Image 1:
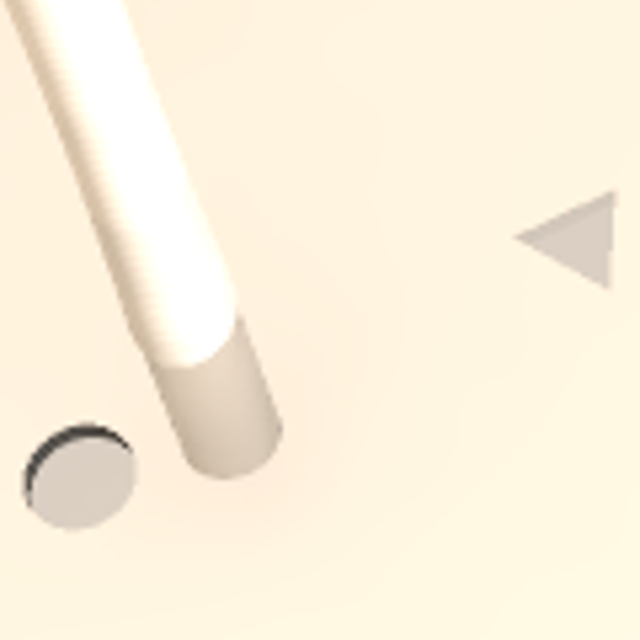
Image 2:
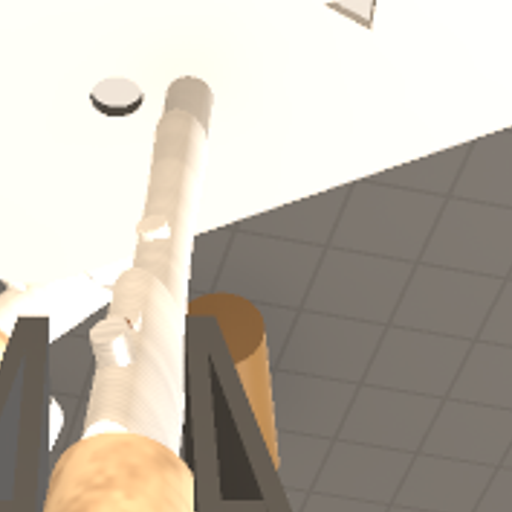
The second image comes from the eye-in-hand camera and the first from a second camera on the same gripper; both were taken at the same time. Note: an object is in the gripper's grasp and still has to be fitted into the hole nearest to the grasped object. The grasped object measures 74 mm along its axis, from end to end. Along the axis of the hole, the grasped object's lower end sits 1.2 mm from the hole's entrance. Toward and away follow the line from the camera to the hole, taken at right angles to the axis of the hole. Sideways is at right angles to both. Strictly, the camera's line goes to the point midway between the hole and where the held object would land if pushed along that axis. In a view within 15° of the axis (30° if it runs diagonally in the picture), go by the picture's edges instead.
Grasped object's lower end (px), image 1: (233, 441)
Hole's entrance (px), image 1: (80, 476)
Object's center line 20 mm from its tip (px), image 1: (134, 182)
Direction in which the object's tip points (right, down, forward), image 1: [0.12, 0.73, 0.68]
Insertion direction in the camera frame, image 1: [0.01, 0.53, 0.85]
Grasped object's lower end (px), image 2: (189, 96)
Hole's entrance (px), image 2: (116, 97)
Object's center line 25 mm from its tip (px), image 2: (170, 214)
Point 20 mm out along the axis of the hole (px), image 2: (112, 229)
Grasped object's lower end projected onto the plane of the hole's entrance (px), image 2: (189, 89)
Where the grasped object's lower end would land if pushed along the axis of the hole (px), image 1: (237, 450)

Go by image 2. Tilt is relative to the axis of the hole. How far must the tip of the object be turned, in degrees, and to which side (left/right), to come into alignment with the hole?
6 degrees, left

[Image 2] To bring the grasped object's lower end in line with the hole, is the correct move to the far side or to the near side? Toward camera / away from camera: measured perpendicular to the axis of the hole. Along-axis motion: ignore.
Far side

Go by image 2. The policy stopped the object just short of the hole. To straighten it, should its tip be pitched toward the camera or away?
Its tip should be pitched toward the camera.

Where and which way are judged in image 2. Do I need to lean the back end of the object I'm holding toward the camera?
No.
